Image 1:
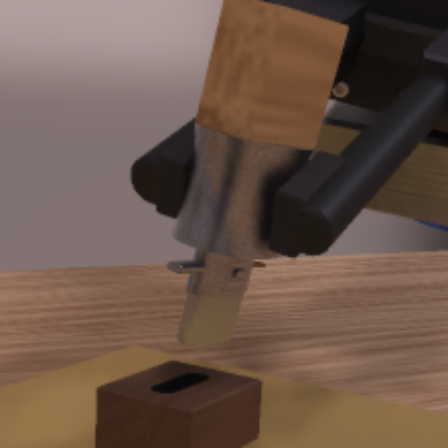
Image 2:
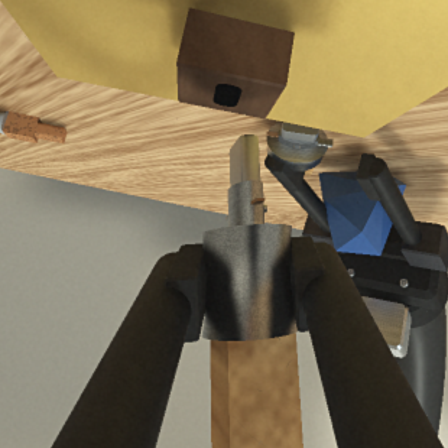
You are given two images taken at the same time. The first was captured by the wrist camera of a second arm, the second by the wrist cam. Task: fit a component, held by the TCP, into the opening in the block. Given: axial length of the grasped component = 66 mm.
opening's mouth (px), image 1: (180,382)
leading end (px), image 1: (204,339)
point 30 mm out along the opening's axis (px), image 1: (185,244)
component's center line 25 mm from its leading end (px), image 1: (233,223)
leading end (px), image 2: (243,143)
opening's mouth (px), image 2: (226,96)
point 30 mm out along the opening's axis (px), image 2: (203,218)
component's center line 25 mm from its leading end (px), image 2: (247,248)
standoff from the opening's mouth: 10.8 mm
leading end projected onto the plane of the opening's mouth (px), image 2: (250,101)
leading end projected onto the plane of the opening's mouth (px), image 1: (201,389)
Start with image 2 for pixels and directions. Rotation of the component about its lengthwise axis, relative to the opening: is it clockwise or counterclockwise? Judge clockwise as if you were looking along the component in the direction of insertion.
clockwise
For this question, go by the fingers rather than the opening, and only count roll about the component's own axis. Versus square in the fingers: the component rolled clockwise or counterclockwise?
clockwise
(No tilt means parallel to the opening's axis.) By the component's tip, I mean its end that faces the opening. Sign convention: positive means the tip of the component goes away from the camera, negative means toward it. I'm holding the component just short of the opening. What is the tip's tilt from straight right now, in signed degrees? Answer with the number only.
3
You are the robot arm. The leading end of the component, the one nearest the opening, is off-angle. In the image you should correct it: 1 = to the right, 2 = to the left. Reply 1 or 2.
1
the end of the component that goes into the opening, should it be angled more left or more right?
right
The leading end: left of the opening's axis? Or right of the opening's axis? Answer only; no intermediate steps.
right
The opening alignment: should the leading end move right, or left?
left
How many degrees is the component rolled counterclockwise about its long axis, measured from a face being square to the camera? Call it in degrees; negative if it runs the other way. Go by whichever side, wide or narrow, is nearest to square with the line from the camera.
-13
